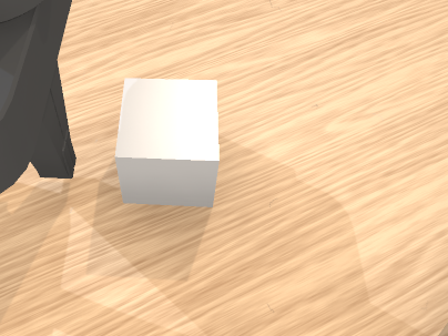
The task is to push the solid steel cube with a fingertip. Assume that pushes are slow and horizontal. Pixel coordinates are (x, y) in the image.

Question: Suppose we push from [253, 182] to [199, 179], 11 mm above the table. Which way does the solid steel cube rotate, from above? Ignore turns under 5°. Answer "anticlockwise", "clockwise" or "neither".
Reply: clockwise

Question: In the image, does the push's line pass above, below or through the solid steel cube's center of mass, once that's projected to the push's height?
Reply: Below it

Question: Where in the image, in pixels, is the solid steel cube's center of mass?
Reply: [168, 142]
